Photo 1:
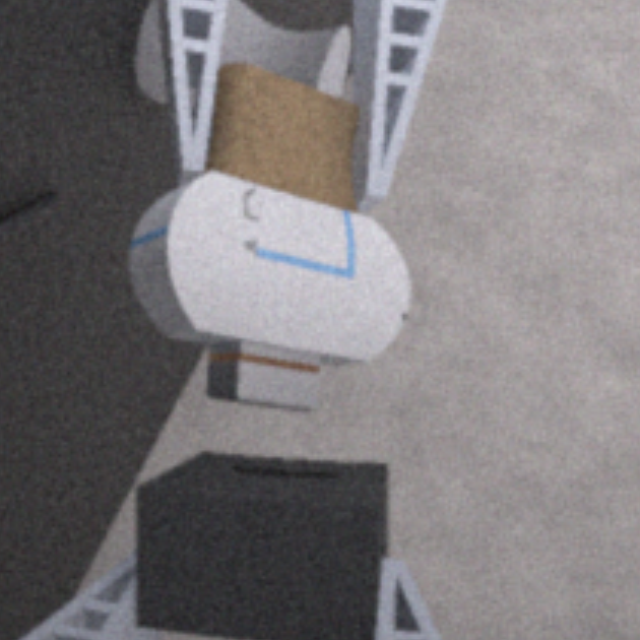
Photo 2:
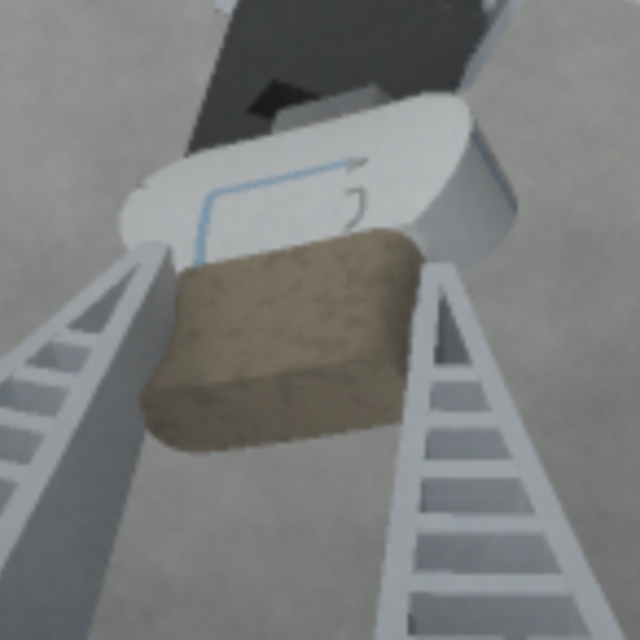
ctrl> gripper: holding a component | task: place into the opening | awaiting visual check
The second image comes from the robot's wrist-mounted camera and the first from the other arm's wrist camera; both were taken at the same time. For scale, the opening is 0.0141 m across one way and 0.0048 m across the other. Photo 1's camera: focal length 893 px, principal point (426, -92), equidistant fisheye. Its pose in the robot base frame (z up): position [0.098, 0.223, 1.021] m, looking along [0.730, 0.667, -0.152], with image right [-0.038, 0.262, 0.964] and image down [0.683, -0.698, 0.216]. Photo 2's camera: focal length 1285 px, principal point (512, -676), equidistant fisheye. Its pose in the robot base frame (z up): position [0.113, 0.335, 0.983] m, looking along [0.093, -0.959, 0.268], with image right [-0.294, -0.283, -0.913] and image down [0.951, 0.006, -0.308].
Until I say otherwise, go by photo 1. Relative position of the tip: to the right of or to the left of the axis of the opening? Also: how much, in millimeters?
2 mm left
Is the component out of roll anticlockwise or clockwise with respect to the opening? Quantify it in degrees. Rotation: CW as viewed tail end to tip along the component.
41 degrees anticlockwise
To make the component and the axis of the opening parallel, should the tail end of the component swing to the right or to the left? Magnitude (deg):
1 degree left
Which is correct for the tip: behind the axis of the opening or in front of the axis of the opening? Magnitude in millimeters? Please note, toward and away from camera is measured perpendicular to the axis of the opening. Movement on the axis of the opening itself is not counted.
5 mm in front
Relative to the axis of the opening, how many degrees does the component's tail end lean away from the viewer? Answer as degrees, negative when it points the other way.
+12
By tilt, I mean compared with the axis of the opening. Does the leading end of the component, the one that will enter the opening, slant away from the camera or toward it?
toward
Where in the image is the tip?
(268, 405)
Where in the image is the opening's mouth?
(285, 473)
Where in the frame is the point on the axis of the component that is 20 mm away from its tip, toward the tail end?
(277, 240)
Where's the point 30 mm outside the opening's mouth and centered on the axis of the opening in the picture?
(292, 227)
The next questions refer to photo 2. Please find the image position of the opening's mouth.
(316, 114)
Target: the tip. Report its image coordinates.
(336, 113)
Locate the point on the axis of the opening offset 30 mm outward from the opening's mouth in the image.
(284, 254)
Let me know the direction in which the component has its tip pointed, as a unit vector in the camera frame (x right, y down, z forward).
[0.00, -0.02, 1.00]
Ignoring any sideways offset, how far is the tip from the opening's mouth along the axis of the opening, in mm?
9 mm
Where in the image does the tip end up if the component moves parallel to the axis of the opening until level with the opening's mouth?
(343, 80)
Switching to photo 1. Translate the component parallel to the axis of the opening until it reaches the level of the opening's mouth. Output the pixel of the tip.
(266, 479)
